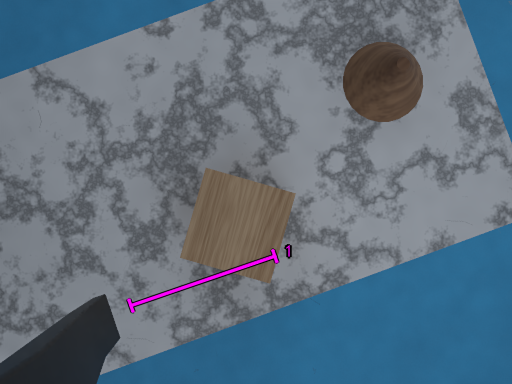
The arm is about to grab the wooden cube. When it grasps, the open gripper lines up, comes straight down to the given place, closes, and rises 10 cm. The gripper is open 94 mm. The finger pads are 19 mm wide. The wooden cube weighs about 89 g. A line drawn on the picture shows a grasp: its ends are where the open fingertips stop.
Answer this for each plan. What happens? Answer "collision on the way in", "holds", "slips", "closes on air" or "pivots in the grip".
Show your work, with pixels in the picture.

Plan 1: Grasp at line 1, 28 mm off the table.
Open fingertips: (130, 305) and (274, 256)
Way in: a finger hits the wooden cube at (272, 245).
Answer: collision on the way in
